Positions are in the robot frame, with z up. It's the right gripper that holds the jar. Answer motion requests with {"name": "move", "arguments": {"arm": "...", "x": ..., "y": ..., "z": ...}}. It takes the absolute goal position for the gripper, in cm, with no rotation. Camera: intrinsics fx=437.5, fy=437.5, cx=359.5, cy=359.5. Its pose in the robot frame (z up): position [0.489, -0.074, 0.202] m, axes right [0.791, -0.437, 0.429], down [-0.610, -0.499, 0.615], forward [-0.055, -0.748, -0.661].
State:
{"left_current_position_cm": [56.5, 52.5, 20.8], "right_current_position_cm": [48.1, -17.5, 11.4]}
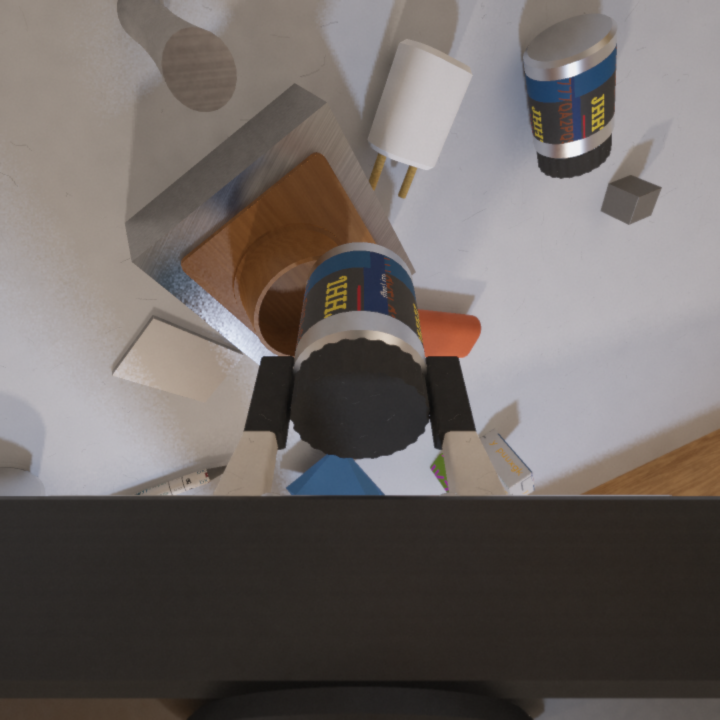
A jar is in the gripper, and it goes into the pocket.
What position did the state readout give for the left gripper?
[56.5, 52.5, 20.8]
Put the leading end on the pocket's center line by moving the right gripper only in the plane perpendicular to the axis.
{"name": "move", "arguments": {"arm": "right", "x": 46.1, "y": -18.3, "z": 11.4}}
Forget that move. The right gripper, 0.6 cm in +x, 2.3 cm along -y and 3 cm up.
{"name": "move", "arguments": {"arm": "right", "x": 48.7, "y": -19.8, "z": 14.4}}
